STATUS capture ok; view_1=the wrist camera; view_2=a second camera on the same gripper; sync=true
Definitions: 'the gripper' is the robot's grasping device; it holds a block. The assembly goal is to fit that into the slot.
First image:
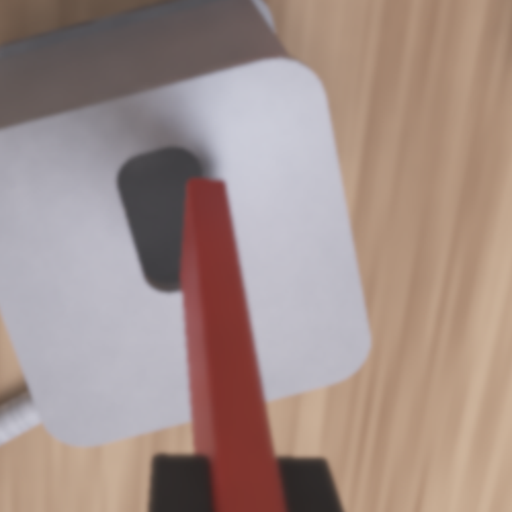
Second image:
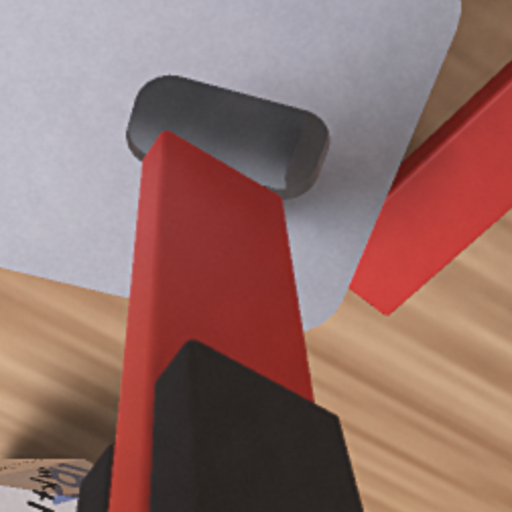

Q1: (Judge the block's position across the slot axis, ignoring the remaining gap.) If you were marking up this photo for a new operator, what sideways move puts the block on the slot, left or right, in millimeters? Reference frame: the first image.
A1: Left, 4.5 mm
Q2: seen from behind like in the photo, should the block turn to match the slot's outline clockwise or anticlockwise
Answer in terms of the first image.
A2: anticlockwise
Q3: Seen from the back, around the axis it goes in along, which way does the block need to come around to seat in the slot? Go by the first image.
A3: Counterclockwise
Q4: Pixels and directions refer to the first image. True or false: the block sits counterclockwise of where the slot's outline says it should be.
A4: False.
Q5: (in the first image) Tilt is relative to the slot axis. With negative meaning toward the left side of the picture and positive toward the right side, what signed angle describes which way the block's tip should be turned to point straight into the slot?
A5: -4°
